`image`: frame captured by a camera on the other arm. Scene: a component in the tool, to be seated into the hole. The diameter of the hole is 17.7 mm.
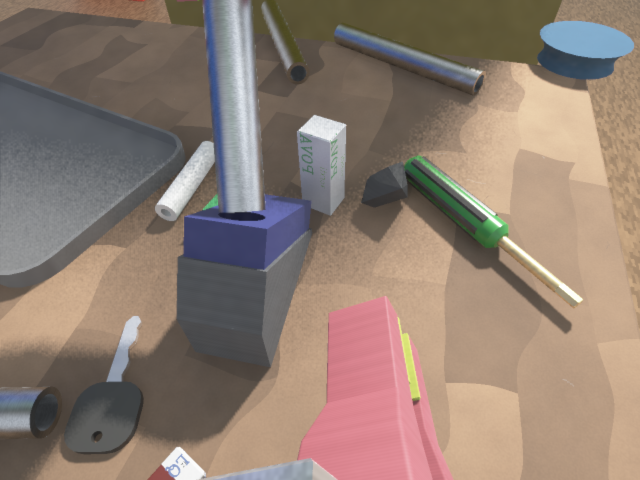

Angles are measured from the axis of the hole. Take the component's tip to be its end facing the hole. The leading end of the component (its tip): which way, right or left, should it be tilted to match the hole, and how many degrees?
Left, 7°
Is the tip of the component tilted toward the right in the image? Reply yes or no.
yes
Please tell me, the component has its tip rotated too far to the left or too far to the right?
Too far to the right.
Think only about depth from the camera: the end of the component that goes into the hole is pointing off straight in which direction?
Toward the camera
